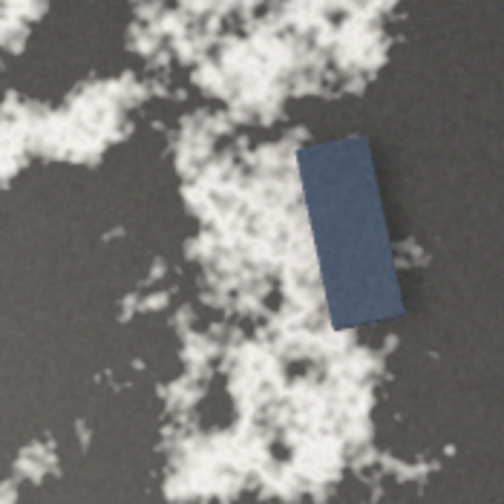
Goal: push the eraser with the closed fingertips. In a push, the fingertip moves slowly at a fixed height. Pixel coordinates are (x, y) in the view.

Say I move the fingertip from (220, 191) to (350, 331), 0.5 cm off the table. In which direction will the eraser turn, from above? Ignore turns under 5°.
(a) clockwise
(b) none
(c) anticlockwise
c
